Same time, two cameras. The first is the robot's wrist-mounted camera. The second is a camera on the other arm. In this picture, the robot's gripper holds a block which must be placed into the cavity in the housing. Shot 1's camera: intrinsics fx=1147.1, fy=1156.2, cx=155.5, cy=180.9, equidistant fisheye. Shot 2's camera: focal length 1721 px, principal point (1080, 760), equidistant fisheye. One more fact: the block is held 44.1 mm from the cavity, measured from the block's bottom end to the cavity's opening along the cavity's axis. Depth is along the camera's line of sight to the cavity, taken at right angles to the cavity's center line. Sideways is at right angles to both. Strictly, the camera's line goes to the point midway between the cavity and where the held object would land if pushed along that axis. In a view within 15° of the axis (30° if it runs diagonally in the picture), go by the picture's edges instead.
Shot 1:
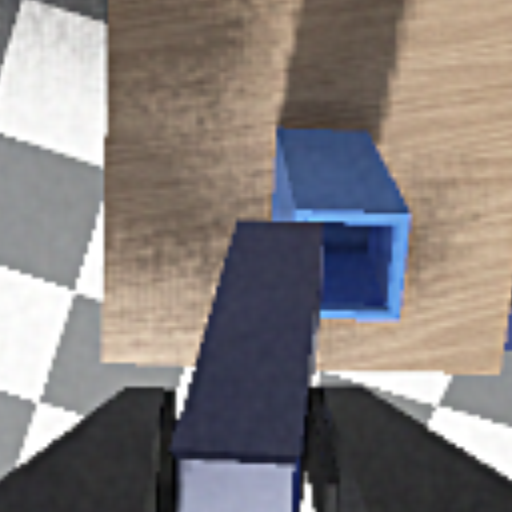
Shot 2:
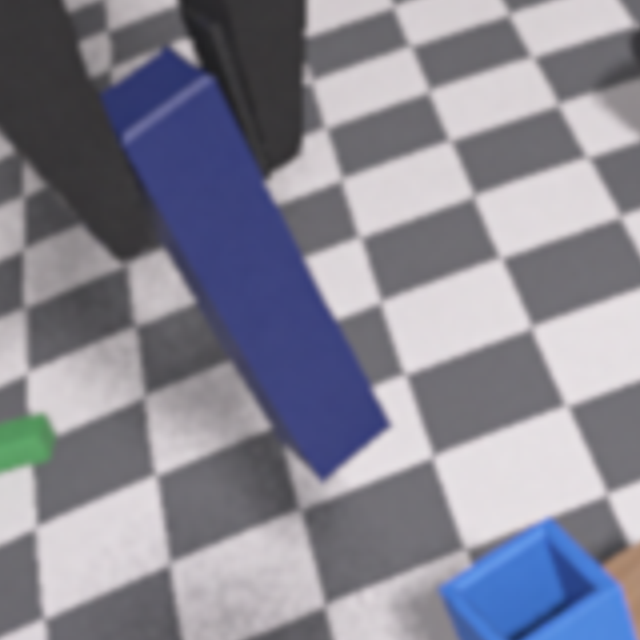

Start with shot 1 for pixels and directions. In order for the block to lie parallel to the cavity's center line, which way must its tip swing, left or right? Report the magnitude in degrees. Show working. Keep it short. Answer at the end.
Tip at (279, 259)
50 mm back along its center line: (257, 384)
If it were straight, that would be at (297, 372)
The difference has a component of 41.6 px left
At about 6.42 px/mm, that's 41.6 / 6.42 = 6.5 mm
Its rear end leans asin(6.5 / 50) = 7° that way, so its tip points right
So: left, 7°
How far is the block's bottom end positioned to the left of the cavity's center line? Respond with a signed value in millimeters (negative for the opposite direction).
14.2
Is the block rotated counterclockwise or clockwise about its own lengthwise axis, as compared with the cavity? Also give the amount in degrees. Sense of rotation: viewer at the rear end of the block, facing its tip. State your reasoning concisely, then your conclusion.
Across its tip, its midline runs from (241, 258) to (317, 260)
Matched to the cavity, that would run from (241, 256) to (317, 262)
So it's rolled about 3° counterclockwise
So: counterclockwise, 3°
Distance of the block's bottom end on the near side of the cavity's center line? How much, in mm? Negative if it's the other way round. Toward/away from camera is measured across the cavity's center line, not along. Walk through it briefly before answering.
Shot 1: tip at (279, 259), cavity at (348, 266)
Shot 2: tip at (337, 436), cavity at (527, 585)
Let g be the gap along the axis, d the offset away from shot 1's camera, and s the offset to the right in shot 1
s ≈ -14.2 mm
In shot 1 it looks -5.3 mm out along the axis: 0.37 g + 0.93 d + 0.06 s = -5.3
In shot 2 it looks 38.3 mm out along the axis: 0.71 g - 0.58 d + 0.41 s = 38.3
Solving: g = 44.0 mm, d = -22.3 mm
So: 22.3
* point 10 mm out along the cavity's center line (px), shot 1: (353, 281)
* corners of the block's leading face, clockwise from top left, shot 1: (241, 222), (318, 224), (316, 296), (241, 293)
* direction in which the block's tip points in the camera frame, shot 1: [0.17, -0.32, 0.93]
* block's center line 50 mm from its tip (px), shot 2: (228, 244)
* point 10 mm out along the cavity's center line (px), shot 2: (515, 551)
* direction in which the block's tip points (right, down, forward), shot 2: [0.05, 0.49, 0.87]
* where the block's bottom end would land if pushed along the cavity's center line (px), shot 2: (403, 594)
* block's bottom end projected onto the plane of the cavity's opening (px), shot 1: (268, 192)
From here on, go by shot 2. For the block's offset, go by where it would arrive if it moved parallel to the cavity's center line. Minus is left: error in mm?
-24.0 mm
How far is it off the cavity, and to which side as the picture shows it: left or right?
24.0 mm to the left
